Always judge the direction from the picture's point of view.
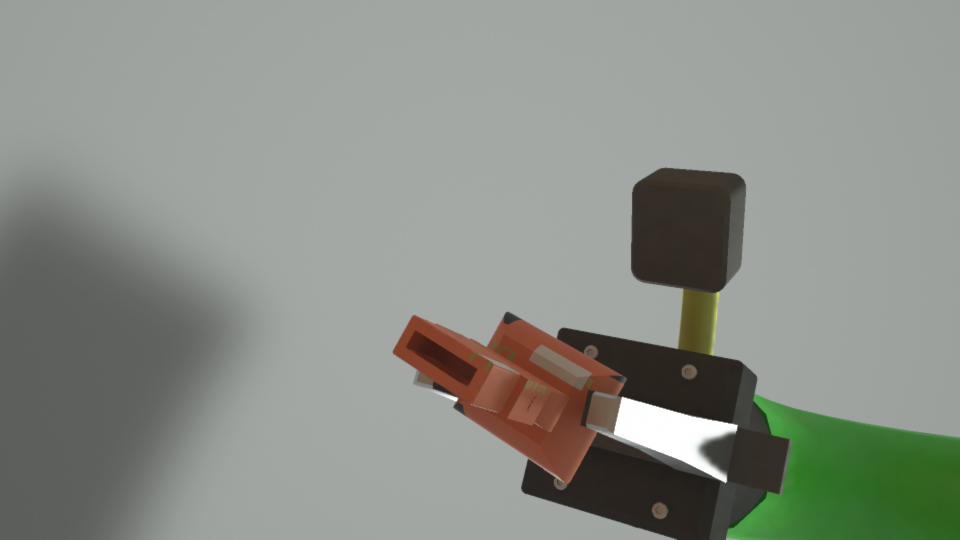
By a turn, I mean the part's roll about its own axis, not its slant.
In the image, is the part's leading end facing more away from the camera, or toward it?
toward
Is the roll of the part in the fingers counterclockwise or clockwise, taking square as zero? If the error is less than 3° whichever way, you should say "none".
clockwise
